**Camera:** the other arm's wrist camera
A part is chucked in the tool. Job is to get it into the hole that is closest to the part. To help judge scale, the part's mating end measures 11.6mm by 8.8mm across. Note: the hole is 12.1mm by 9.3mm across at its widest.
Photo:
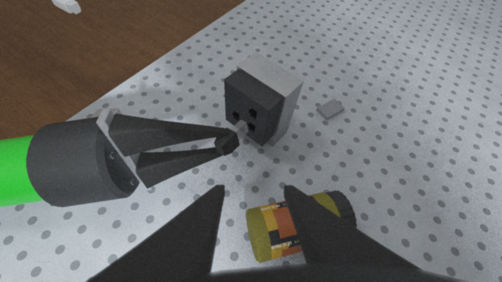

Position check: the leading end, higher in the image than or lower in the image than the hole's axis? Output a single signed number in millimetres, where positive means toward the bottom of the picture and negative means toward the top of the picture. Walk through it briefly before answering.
Leading end at (244, 125), hole at (253, 114)
Gap along the axis ≈ 15.1 mm
Pushed straight in, it lands at (255, 115)
Its miss has a component of 2.8 px toward the bottom of the picture
Scale that way ≈ 1.11 px/mm
Offset = 2.8 / 1.11 = 2.5 mm
So: 2.5

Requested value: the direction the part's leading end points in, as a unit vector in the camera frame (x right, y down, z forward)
[0.64, -0.63, 0.44]

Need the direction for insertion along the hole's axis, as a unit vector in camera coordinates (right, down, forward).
[0.65, -0.62, 0.45]
